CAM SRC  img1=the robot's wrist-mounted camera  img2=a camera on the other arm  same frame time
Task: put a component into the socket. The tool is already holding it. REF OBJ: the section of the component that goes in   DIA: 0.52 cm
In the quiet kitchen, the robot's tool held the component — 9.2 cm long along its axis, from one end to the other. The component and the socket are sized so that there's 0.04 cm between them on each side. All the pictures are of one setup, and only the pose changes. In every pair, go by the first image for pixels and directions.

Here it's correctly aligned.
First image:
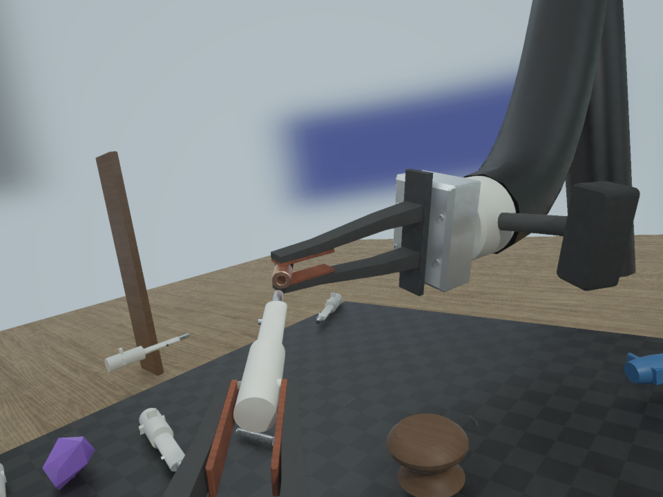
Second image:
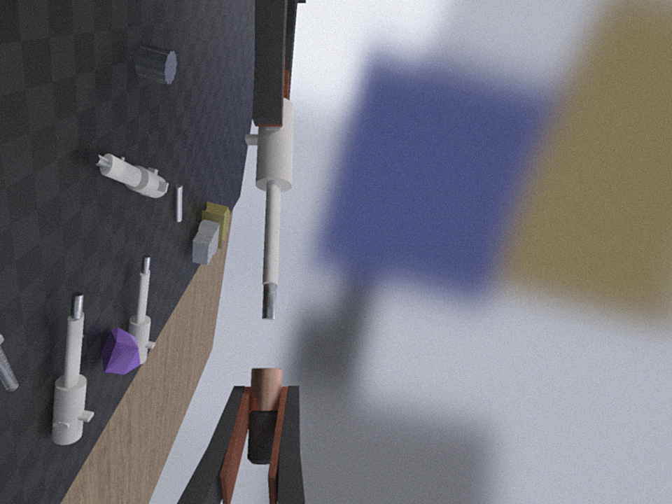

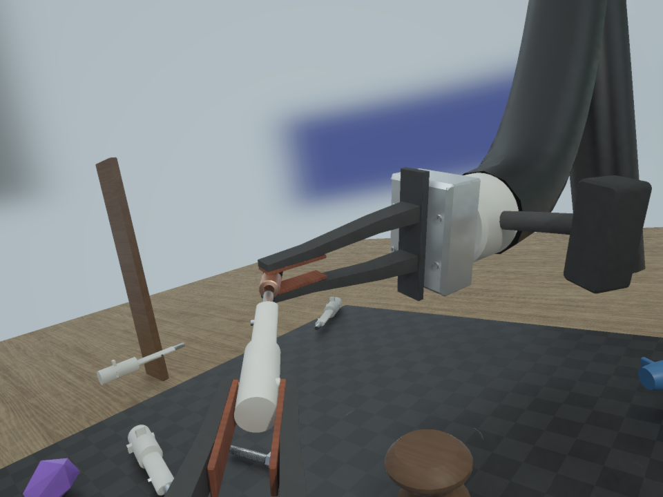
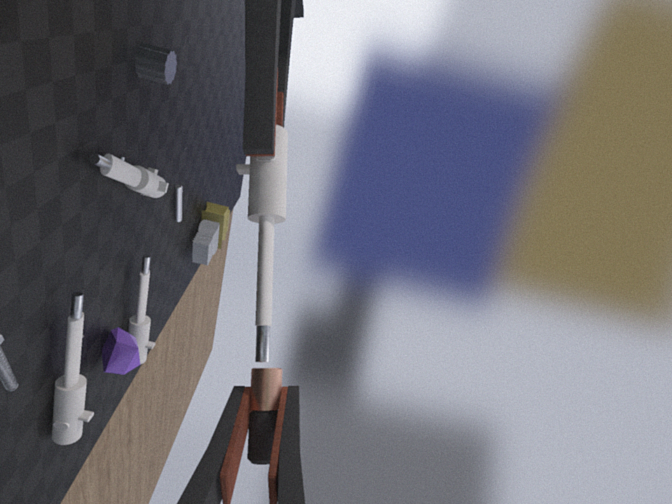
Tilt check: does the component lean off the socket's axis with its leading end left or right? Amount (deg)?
3° left
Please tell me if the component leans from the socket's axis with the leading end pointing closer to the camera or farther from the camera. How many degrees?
1° farther
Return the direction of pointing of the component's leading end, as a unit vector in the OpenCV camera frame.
[-0.08, -0.34, 0.94]
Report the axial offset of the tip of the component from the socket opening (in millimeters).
2.1

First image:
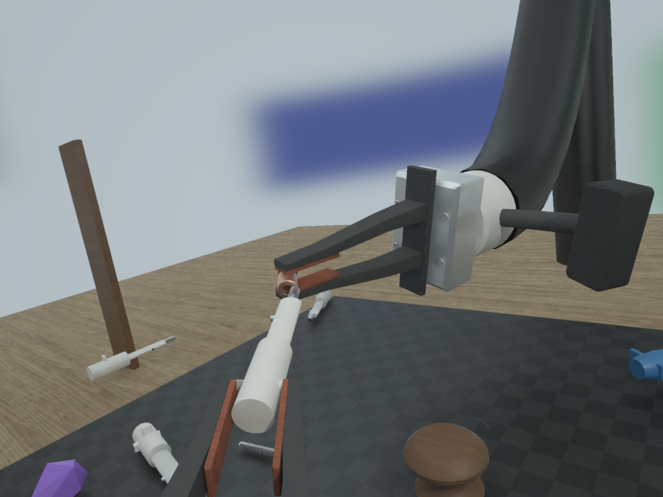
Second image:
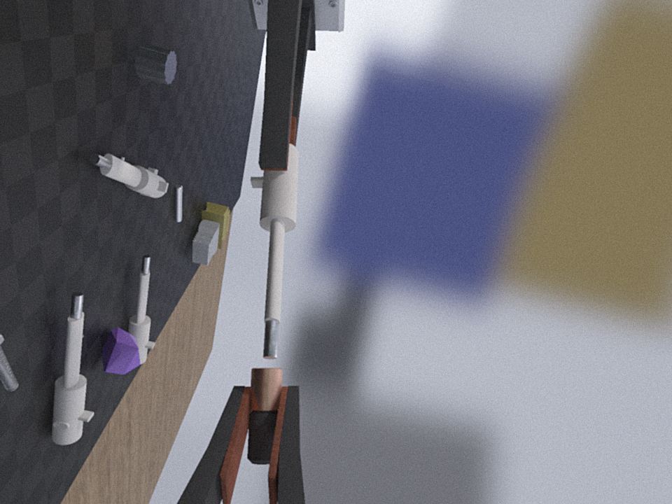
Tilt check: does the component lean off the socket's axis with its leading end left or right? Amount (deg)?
10° right
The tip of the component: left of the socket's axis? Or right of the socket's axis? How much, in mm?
4.0 mm right
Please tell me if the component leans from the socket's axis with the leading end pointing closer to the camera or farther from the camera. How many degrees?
0°
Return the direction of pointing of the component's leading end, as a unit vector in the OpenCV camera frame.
[0.09, -0.38, 0.92]
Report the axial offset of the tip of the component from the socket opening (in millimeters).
3.4

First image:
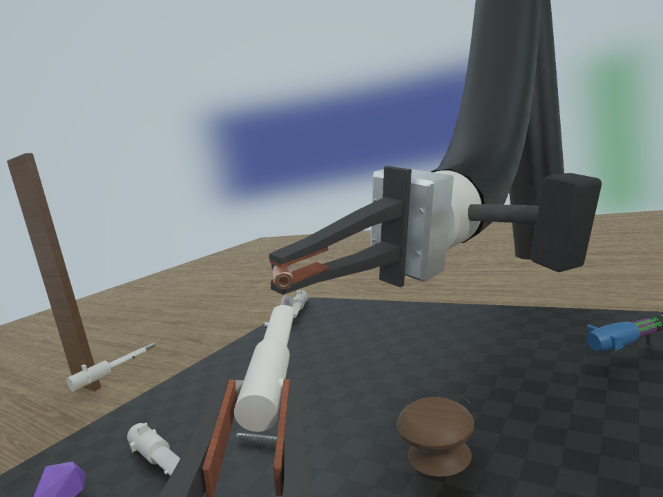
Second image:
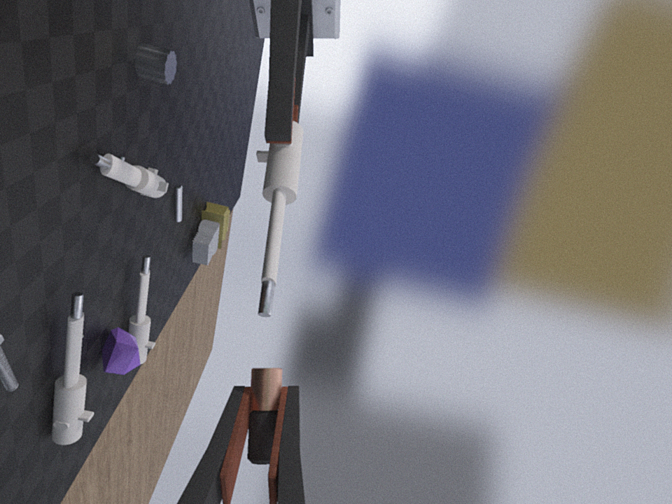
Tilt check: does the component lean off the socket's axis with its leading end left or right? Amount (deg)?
11° right
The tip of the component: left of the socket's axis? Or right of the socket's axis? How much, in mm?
0.4 mm left
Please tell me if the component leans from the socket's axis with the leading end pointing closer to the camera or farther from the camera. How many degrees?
5° farther
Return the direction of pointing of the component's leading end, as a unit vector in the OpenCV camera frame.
[0.03, -0.31, 0.95]
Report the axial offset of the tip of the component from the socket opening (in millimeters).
19.3
